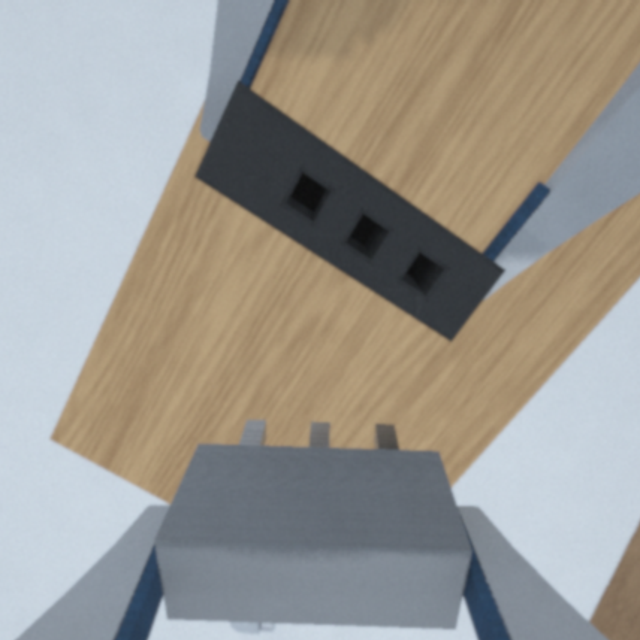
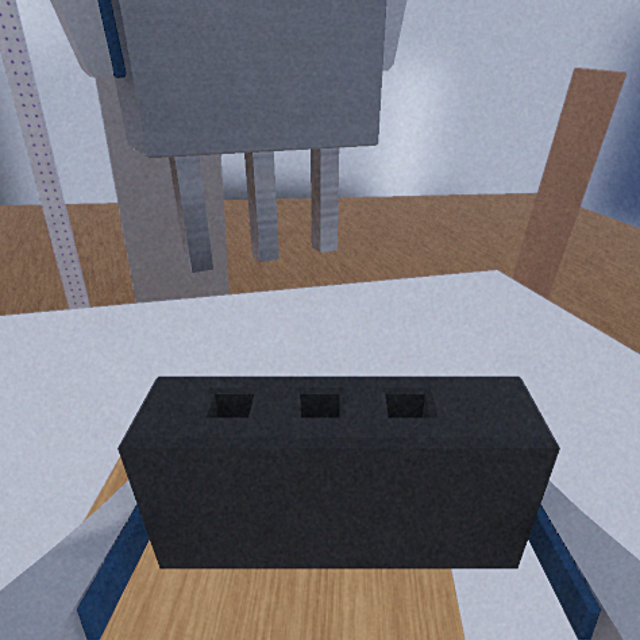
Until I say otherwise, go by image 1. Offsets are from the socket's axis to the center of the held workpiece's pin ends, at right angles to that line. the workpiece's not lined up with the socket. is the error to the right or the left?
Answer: to the left
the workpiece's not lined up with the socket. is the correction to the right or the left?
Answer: to the right
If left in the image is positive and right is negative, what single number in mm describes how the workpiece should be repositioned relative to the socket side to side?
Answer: -13.5 mm
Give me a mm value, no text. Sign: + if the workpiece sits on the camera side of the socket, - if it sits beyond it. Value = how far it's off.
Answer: -31.5
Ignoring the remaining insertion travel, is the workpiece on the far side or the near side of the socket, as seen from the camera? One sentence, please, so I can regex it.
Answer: It is on the far side.
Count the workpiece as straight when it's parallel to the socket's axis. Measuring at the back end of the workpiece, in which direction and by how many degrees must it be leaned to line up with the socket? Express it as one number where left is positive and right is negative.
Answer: -2°
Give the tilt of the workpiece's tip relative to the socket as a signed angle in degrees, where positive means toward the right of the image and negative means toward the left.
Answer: +2°
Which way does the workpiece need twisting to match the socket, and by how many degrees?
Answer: Clockwise, 30°
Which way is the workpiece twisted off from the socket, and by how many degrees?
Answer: Counterclockwise, 30°
